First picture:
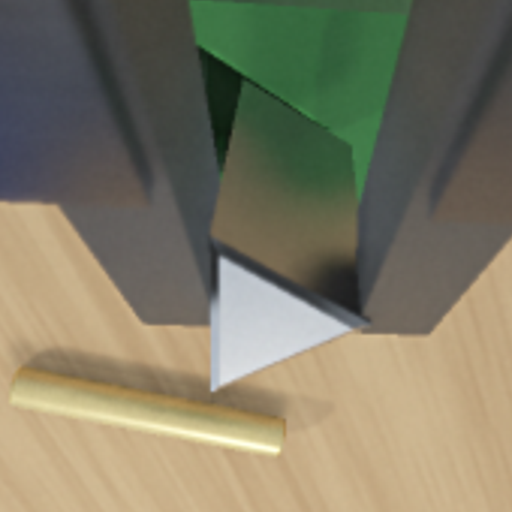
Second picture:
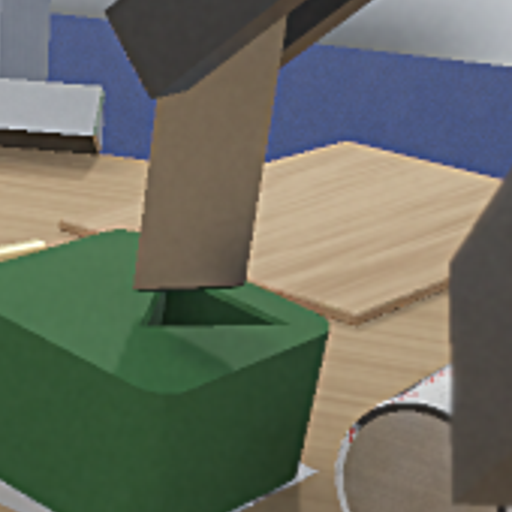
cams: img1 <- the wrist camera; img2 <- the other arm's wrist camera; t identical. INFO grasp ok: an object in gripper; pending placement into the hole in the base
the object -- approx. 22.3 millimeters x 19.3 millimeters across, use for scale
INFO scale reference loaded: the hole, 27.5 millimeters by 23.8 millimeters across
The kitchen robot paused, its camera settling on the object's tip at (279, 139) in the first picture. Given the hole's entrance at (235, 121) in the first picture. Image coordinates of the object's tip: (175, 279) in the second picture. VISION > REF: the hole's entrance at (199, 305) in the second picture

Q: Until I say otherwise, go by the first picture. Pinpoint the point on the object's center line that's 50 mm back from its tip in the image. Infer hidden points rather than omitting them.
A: (267, 281)

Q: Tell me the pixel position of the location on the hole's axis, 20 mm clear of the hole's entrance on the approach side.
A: (226, 158)

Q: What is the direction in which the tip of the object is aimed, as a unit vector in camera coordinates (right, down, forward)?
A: [0.01, -0.49, 0.87]

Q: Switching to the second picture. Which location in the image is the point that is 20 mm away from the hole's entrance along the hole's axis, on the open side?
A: (217, 207)

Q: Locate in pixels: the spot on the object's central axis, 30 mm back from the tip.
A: (197, 123)

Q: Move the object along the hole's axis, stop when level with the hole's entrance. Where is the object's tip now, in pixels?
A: (169, 314)

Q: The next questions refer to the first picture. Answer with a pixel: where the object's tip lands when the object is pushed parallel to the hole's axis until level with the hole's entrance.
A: (280, 127)

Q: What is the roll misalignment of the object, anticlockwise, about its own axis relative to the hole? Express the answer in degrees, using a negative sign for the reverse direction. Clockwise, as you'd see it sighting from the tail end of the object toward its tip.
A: +1

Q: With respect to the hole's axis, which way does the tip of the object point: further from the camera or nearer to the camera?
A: nearer

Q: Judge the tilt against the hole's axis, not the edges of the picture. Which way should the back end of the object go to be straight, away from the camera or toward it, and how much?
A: Toward the camera, 2 degrees.

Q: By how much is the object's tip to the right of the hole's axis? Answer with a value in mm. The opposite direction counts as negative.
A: +8.3

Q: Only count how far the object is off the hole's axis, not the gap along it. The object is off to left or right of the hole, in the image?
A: Right

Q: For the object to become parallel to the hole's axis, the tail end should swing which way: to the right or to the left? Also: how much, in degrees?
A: 0°
